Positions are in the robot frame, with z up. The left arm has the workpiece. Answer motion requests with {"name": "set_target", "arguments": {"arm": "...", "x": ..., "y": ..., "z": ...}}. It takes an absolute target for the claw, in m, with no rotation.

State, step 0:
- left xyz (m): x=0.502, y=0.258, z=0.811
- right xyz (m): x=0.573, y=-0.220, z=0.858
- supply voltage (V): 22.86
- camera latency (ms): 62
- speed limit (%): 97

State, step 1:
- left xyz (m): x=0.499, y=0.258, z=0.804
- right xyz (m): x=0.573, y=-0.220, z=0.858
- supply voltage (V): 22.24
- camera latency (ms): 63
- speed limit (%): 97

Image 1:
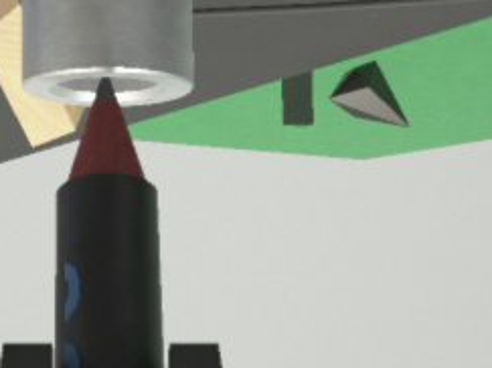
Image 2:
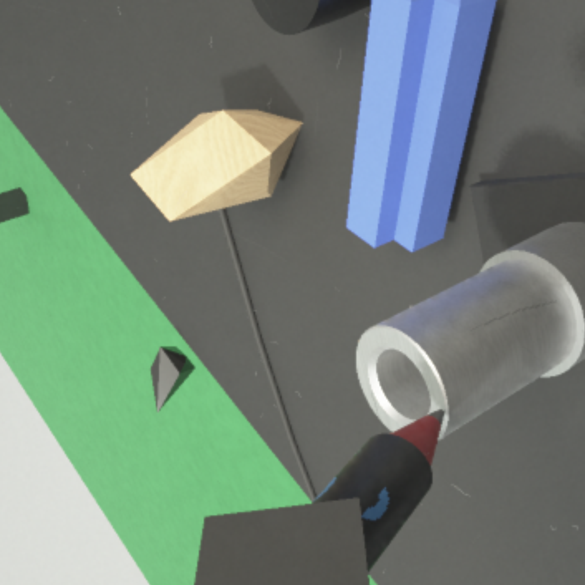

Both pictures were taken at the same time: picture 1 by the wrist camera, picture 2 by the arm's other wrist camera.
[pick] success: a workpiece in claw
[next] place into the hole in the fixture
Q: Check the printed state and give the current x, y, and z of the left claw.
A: x=0.499, y=0.258, z=0.804

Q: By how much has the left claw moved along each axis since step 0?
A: x=-0.003, y=0.000, z=-0.007
